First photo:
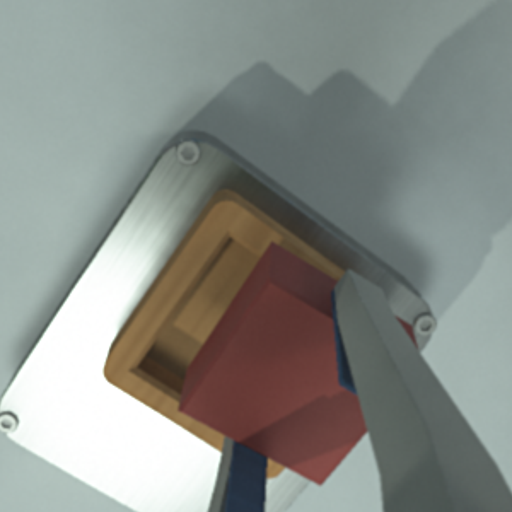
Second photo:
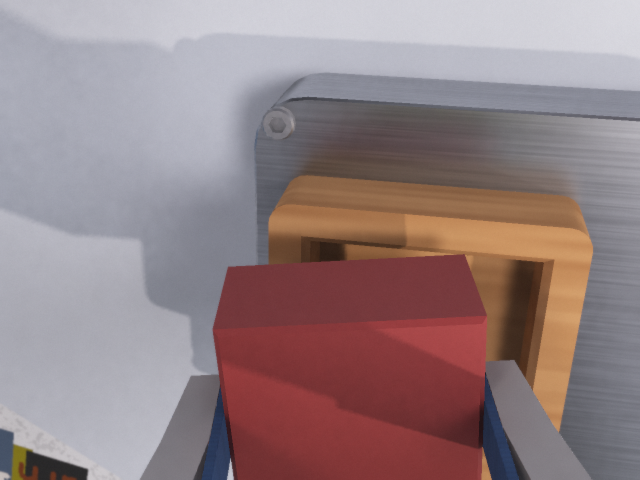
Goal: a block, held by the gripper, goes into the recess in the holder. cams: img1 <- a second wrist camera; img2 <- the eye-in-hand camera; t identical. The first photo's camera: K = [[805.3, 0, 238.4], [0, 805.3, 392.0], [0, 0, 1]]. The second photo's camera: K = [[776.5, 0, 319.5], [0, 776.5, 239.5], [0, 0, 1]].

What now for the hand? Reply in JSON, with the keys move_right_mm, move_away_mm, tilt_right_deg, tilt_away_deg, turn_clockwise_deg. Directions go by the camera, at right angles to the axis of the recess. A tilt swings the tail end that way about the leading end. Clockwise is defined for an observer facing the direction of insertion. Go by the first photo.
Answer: {"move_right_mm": -12.5, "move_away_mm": 3.4, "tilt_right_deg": 7, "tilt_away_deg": -6, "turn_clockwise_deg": 5}

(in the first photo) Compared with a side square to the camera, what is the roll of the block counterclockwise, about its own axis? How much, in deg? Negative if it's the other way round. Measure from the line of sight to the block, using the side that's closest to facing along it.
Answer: -33
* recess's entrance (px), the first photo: (249, 350)
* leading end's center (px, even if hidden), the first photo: (296, 345)
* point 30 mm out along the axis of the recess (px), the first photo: (255, 396)
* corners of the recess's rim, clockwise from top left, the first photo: (230, 237), (363, 331), (266, 450), (135, 369)
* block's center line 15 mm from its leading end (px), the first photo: (297, 375)
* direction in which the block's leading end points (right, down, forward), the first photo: [0.06, -0.53, 0.85]
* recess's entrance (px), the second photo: (415, 353)
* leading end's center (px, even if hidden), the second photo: (350, 356)
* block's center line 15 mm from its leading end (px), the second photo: (353, 407)
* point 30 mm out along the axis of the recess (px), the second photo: (404, 452)
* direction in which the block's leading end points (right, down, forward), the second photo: [0.01, -0.43, 0.90]
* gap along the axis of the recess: 12 mm
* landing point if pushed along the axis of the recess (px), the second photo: (359, 322)
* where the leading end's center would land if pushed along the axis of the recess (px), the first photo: (292, 329)
